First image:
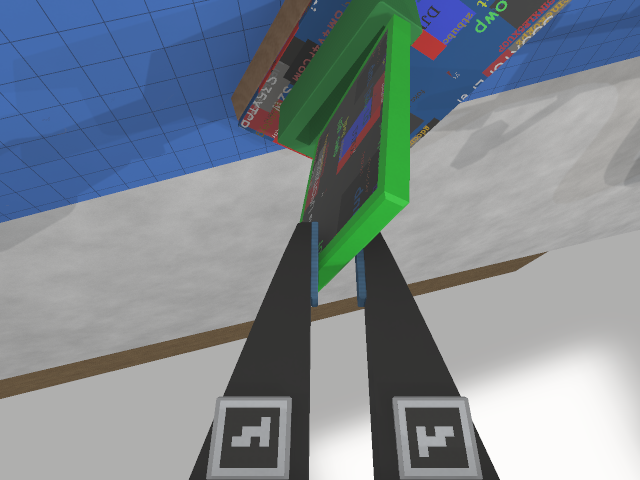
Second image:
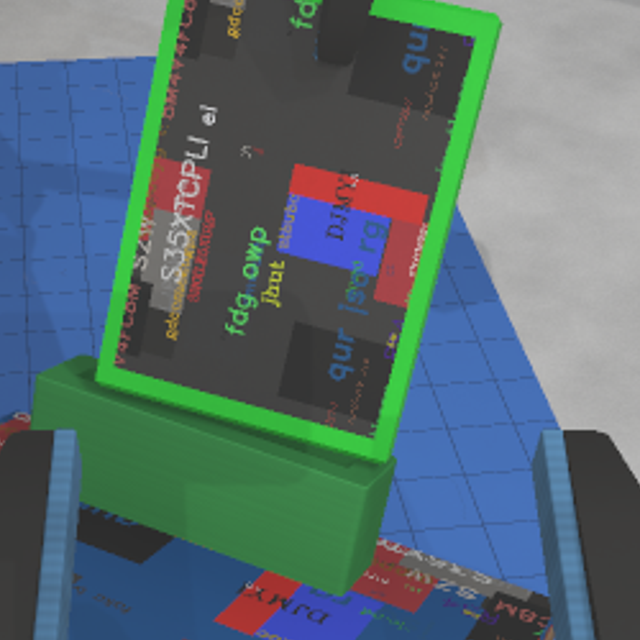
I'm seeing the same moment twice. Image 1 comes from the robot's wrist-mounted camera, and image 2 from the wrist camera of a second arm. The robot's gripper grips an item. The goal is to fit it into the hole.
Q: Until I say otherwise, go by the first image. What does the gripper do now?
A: Tilt the item's tail end 7 degrees to the right and 4 degrees further from the camera, pivoting on its leading end. Turn it 7 degrees clockwise, as seen from its tail end. Move the item 7 mm to the left and 4 mm further from the camera. Then slide it straight in.
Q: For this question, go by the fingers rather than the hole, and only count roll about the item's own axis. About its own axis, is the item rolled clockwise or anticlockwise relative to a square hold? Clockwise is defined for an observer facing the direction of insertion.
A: clockwise
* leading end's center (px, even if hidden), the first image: [357, 87]
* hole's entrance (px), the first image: [341, 93]
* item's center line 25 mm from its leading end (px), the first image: [352, 124]
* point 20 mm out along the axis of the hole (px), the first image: [342, 125]
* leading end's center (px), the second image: [240, 422]
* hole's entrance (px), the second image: [214, 415]
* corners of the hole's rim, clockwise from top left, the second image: [74, 375], [92, 367], [360, 457], [348, 468]
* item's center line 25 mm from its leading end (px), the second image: [266, 308]
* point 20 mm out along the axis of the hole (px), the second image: [230, 328]
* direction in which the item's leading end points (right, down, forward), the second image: [-0.22, 0.94, 0.28]
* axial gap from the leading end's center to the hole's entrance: 2 mm
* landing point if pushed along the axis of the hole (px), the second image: [239, 429]
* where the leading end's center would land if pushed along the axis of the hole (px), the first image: [357, 84]
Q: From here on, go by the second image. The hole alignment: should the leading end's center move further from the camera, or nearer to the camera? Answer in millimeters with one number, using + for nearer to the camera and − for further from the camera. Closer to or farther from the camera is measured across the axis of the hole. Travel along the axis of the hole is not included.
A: -6
